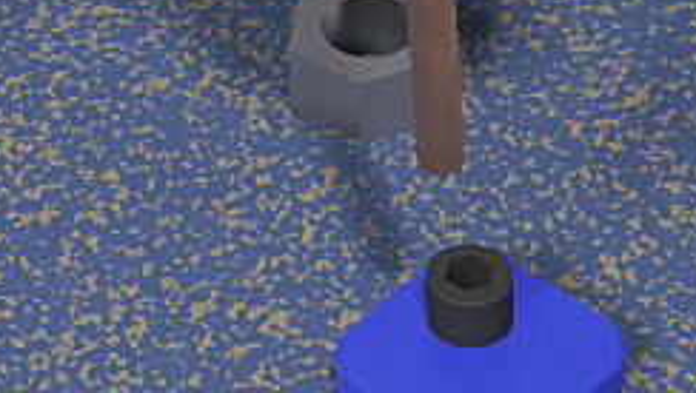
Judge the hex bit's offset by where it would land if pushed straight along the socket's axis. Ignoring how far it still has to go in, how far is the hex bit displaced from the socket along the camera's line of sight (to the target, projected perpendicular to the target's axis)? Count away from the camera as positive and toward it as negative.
-8.6 mm
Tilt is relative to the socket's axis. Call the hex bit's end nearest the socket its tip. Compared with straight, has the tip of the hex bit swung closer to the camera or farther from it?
closer
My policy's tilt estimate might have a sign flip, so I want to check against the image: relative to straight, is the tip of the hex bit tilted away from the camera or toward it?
The tip is tilted toward the camera.
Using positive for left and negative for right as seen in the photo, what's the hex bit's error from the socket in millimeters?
+3.9 mm
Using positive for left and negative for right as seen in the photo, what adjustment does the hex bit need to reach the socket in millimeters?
-3.9 mm
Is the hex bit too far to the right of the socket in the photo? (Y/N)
N
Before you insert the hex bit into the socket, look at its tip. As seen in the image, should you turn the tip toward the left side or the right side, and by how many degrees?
The left side, 2.5 degrees
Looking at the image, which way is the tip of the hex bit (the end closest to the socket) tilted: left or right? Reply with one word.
right
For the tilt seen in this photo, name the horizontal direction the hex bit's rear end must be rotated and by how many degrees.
Right, 2.5°
